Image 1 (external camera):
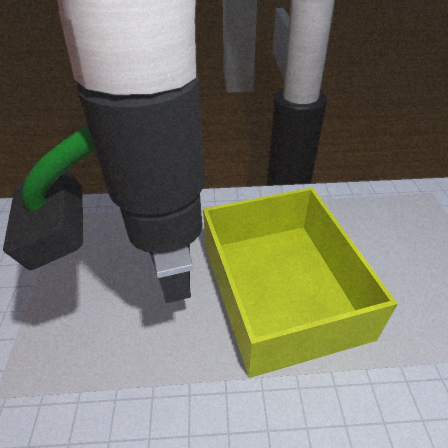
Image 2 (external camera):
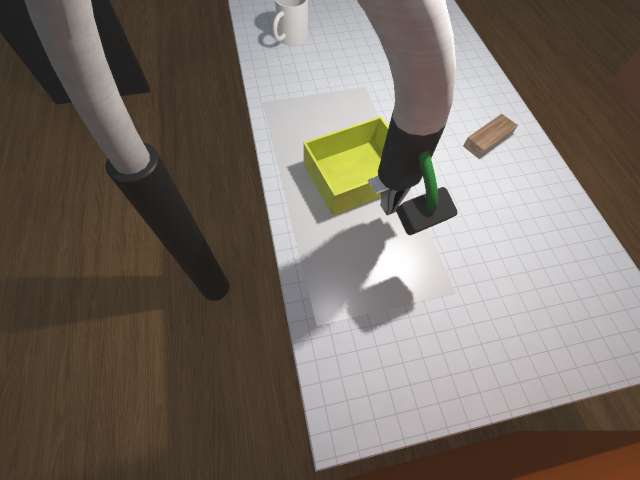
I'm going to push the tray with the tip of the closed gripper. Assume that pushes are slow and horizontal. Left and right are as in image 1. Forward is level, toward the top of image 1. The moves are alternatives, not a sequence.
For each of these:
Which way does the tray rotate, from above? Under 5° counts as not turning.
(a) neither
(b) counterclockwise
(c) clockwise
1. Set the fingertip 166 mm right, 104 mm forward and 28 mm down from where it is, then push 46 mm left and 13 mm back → b
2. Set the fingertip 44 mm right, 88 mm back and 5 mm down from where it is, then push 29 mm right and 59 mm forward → b
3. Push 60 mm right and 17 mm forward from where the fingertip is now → a
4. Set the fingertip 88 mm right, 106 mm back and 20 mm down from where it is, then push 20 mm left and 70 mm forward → c
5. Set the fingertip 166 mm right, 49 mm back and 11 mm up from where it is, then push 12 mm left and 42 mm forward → b
